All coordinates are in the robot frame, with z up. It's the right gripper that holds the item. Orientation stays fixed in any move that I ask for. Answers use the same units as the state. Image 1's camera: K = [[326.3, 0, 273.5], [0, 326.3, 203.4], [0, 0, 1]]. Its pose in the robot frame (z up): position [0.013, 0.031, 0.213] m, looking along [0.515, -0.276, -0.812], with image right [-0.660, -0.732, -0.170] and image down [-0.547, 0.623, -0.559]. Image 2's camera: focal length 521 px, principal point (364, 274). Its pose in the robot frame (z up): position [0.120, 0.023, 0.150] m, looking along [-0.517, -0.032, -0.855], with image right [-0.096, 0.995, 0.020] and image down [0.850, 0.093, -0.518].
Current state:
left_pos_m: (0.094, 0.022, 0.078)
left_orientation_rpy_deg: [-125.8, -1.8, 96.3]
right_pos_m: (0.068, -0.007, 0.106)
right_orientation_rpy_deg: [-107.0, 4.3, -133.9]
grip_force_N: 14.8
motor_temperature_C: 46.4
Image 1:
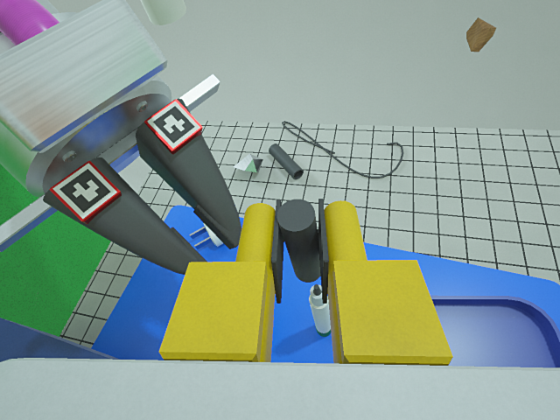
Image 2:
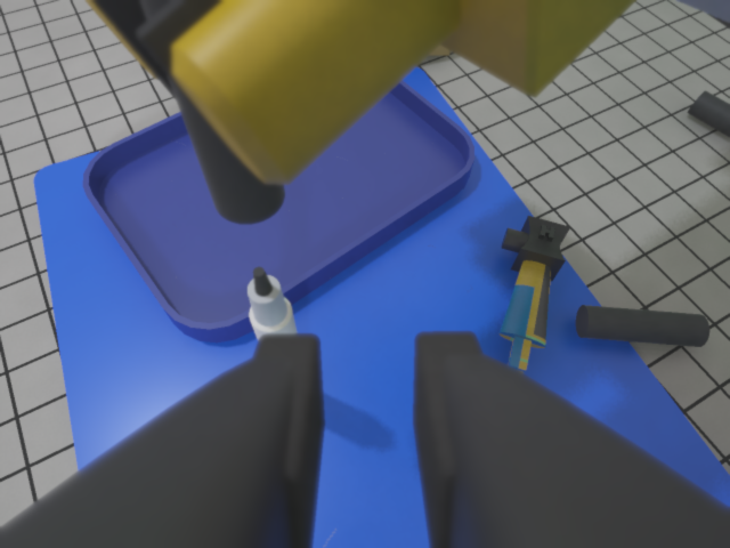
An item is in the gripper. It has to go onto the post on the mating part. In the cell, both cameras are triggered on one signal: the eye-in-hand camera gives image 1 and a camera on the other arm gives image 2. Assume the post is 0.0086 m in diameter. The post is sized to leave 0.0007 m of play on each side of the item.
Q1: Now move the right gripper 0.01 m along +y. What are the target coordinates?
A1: (0.068, 0.003, 0.106)
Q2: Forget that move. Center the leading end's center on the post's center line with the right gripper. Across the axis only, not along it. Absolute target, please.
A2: (0.068, -0.010, 0.106)
